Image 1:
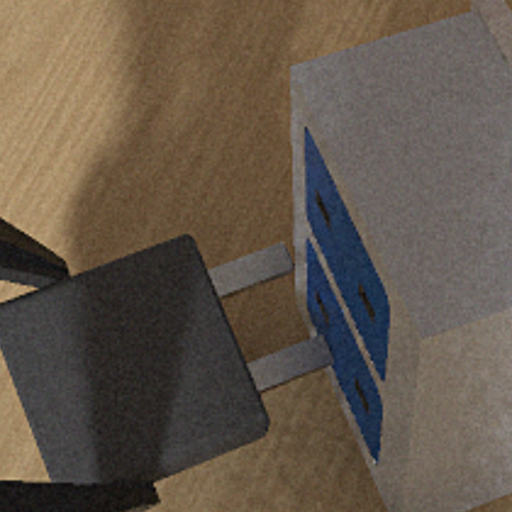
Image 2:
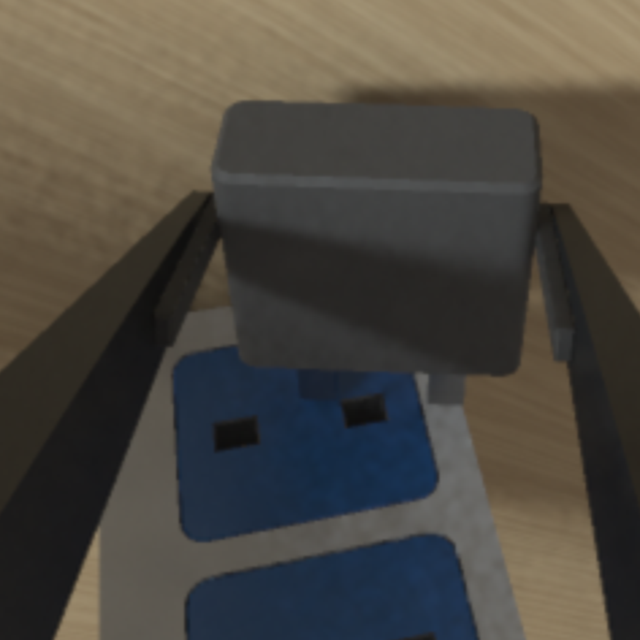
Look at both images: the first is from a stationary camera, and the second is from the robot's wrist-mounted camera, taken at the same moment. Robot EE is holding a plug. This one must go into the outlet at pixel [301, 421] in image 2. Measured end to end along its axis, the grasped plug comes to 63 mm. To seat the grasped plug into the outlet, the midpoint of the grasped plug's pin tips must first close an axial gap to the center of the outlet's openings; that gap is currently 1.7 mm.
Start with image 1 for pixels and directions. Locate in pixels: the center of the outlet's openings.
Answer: (342, 351)
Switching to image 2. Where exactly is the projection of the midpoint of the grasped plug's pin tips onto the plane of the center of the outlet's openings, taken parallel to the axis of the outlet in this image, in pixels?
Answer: (381, 398)
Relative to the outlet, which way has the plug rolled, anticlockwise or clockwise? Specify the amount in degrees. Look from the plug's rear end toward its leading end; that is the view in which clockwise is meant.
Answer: 15° clockwise
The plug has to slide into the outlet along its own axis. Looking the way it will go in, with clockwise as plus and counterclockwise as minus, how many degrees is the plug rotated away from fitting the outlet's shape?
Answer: +15°
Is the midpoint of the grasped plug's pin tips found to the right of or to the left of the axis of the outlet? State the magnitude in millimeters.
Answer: 13.9 mm right
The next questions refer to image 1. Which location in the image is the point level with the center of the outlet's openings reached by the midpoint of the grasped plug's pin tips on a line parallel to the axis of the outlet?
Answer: (316, 299)
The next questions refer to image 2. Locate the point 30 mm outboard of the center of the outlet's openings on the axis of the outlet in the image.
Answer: (298, 319)
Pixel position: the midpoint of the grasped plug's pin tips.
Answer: (382, 393)
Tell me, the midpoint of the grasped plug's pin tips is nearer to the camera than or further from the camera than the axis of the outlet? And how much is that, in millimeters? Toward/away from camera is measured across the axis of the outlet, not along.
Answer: 4.2 mm further
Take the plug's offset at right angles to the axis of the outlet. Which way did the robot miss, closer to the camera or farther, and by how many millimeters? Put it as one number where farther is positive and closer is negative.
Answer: +4.2 mm
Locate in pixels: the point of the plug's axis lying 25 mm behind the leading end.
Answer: (381, 306)
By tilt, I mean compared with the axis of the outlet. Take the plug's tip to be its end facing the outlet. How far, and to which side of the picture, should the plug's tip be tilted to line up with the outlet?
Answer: 2° to the left
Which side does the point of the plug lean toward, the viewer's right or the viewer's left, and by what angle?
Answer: The viewer's right, 2°
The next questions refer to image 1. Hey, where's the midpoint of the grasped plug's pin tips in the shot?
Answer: (309, 302)
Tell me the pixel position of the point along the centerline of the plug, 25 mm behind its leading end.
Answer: (200, 345)
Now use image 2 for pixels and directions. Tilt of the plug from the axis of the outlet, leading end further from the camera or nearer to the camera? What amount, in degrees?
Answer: 1° nearer
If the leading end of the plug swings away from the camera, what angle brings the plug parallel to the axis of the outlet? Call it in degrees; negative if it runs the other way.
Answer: 1
